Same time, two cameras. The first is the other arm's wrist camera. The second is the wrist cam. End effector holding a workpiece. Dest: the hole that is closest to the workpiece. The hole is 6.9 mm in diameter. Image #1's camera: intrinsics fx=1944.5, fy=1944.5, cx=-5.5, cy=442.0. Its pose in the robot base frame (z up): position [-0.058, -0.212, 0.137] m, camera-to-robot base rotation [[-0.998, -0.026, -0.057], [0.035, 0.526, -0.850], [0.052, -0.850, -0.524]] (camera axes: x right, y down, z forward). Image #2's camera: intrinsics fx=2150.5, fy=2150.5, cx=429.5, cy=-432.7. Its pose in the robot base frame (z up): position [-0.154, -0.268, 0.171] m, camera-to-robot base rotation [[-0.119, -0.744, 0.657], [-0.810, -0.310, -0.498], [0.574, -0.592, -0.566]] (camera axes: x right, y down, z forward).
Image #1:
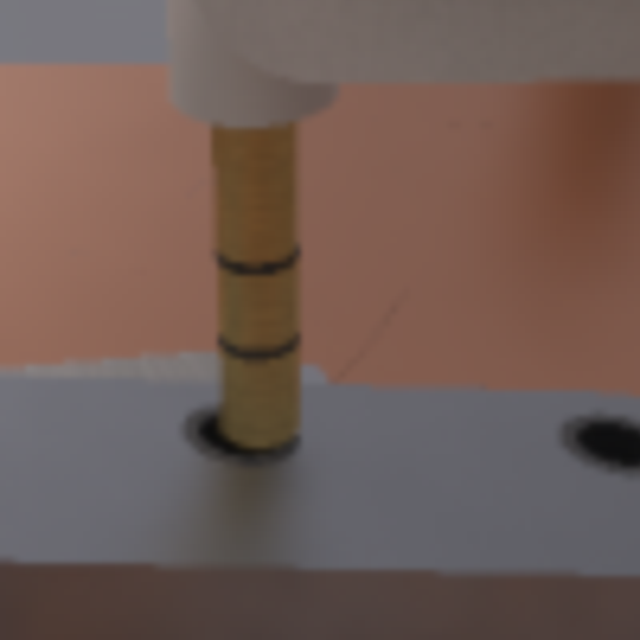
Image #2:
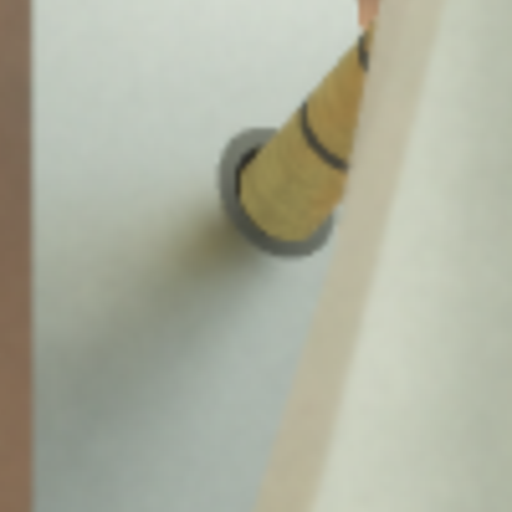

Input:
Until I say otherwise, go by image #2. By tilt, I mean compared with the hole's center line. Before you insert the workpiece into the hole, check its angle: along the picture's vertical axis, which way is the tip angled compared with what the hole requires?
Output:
Down
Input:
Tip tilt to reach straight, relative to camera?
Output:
4° away from the camera.
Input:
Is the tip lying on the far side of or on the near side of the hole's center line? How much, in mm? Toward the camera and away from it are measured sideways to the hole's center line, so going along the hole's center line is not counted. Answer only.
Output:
2 mm to the near side
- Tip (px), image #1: (260, 435)
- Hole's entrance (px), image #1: (240, 434)
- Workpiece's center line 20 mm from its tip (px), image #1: (256, 215)
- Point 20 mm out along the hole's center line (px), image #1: (271, 211)
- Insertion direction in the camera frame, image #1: [-0.05, 0.85, 0.52]
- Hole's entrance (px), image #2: (277, 191)
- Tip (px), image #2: (273, 207)
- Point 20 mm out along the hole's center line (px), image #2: (443, 58)
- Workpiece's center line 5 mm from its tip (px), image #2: (309, 166)
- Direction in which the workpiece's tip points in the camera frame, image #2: [-0.53, 0.70, 0.48]
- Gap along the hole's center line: 0 mm
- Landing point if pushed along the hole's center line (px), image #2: (269, 210)
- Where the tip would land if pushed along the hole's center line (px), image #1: (260, 440)
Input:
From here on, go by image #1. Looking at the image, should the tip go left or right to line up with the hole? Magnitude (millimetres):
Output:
2 mm left
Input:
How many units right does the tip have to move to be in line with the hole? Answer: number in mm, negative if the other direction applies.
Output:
-2
